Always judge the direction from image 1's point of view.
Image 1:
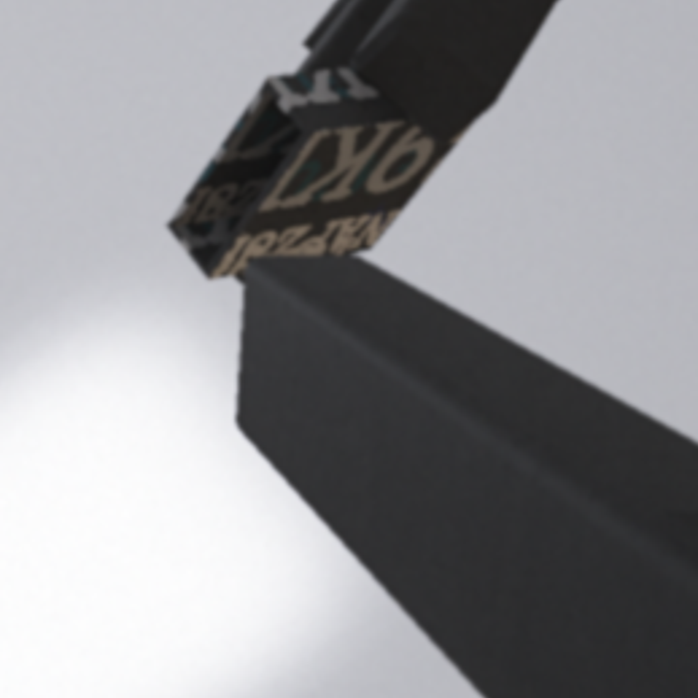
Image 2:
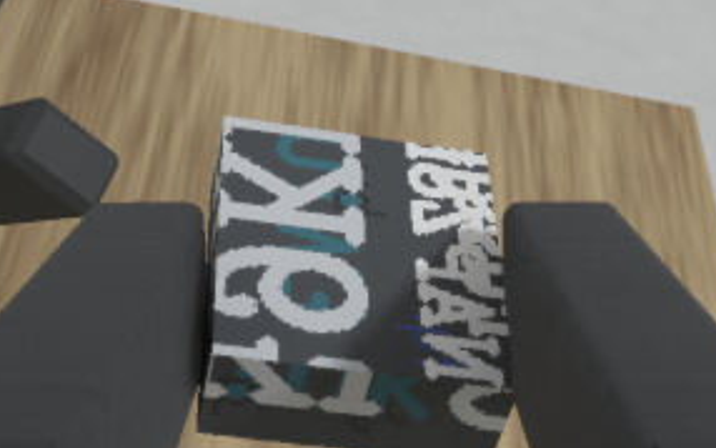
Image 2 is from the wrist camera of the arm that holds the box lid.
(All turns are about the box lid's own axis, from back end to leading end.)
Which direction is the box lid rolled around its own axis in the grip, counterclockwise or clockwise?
Counterclockwise
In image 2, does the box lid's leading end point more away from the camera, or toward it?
Away
